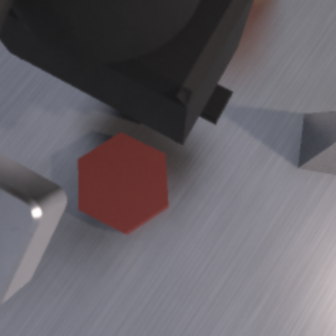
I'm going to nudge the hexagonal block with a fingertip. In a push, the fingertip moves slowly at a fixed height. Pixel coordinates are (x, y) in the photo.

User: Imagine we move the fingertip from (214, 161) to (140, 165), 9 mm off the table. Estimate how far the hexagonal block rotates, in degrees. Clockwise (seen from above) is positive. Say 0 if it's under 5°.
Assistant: -33
